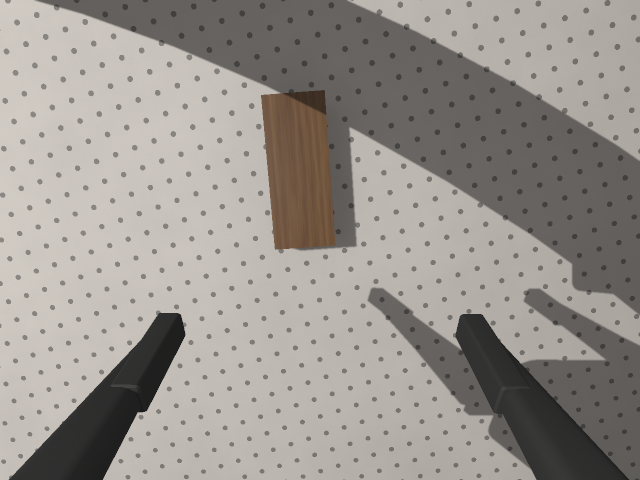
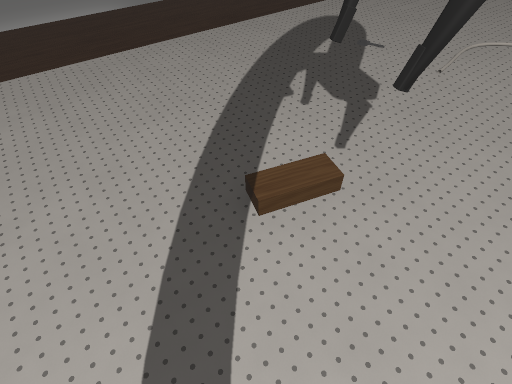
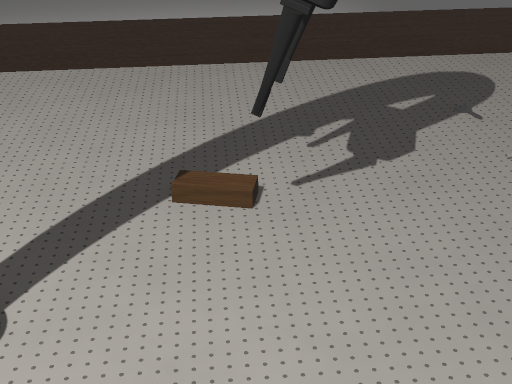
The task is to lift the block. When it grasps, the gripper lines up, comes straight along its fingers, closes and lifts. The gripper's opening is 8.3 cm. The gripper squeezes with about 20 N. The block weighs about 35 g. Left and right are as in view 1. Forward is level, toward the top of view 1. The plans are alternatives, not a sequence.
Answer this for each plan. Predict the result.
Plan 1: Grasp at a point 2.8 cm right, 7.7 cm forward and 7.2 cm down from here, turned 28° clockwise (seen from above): The fingers miss it, and close on air.
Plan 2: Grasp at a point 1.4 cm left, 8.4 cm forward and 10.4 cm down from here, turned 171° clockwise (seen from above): It's held firmly, and lifts cleanly.
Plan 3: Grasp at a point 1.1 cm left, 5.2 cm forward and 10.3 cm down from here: It's held firmly, and lifts cleanly.
